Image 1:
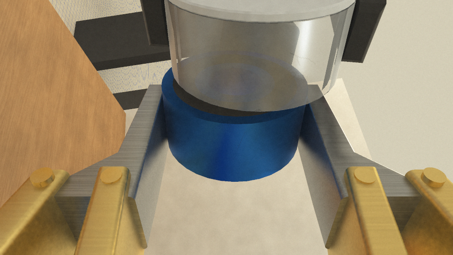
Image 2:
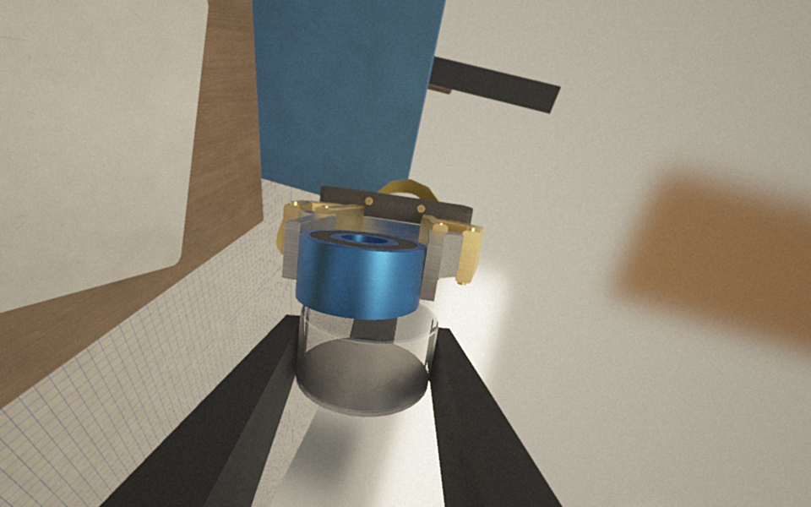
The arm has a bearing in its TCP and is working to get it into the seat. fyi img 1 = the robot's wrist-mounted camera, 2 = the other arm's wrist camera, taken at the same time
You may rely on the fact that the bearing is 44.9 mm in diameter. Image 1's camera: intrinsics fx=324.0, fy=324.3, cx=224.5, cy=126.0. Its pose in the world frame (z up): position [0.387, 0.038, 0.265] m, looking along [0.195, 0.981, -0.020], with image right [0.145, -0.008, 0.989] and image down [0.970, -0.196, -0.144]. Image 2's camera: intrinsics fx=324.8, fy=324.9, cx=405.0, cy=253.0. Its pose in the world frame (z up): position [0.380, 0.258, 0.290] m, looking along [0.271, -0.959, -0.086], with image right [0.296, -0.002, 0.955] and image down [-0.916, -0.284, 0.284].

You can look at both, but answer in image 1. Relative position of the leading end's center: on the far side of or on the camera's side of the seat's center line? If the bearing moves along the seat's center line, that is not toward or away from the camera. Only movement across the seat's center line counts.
camera's side
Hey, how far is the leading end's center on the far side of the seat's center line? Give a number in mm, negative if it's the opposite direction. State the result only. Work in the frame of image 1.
-2.5
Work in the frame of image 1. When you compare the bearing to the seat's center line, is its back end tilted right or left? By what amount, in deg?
left, 1 degree
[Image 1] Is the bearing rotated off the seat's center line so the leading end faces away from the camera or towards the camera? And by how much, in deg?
away, 1 degree
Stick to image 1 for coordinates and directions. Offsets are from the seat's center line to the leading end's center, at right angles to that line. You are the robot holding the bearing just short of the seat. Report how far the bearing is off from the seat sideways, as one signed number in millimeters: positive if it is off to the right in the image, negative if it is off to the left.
-5.5 mm
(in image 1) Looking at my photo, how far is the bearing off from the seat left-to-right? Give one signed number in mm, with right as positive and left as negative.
-5.5 mm
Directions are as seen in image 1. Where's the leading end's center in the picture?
[234, 80]
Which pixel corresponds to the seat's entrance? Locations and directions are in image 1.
[253, 65]
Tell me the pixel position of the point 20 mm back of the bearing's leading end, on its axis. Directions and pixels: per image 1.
[232, 131]
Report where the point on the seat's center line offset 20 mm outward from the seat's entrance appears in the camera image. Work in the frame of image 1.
[250, 117]
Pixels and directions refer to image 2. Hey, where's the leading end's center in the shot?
[358, 296]
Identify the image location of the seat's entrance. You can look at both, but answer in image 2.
[371, 311]
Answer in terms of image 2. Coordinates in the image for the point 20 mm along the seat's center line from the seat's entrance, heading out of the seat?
[378, 258]
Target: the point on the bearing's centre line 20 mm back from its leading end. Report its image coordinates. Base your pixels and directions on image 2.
[364, 243]
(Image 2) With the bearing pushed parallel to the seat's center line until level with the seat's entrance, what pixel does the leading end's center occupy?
[357, 307]
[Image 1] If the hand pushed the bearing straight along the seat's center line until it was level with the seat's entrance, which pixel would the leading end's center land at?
[235, 68]
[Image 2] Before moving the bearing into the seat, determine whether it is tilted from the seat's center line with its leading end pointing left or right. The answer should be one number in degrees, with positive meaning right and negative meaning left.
1
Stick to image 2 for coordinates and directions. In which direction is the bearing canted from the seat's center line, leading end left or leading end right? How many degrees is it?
right, 1 degree
